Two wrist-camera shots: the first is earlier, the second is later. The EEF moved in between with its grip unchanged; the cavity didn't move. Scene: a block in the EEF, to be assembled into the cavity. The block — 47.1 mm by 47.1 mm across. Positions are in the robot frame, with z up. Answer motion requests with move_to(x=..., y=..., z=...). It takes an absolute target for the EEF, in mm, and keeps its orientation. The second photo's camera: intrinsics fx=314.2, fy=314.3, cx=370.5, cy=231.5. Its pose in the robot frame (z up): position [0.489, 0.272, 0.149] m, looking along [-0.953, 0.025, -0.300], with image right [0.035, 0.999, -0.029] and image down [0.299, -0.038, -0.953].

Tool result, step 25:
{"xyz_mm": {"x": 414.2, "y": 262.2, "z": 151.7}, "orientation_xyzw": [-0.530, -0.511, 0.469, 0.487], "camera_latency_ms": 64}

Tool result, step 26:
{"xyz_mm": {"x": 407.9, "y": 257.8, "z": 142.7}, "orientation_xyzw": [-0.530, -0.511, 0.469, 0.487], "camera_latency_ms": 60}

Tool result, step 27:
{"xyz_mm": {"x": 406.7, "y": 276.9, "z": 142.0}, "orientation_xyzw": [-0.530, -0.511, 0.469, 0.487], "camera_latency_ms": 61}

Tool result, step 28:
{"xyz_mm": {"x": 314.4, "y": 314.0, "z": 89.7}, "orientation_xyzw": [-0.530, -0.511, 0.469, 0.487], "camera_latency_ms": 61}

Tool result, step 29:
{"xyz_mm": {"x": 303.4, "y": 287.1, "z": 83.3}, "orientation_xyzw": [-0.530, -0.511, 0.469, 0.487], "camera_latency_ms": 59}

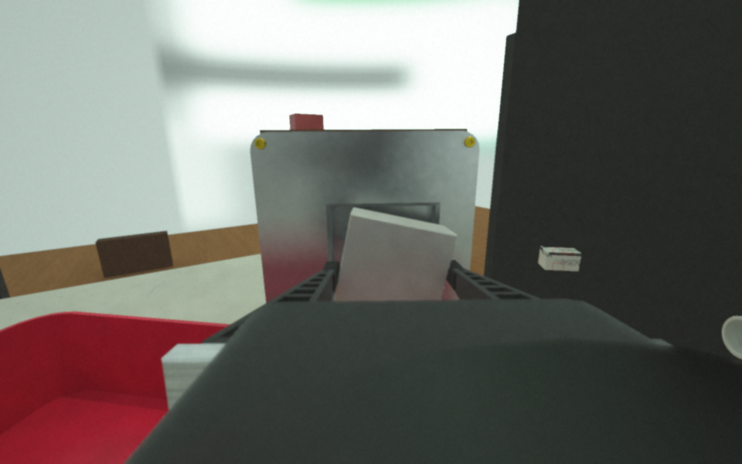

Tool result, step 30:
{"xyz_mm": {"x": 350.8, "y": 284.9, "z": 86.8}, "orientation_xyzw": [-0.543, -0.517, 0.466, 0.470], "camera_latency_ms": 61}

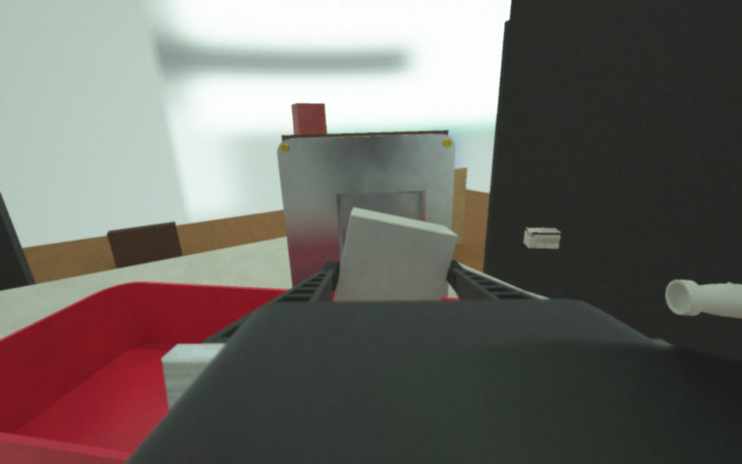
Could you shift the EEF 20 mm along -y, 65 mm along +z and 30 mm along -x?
move_to(x=320.8, y=264.9, z=151.8)
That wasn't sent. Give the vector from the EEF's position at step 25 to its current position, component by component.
{"x": -63.4, "y": 22.7, "z": -64.9}
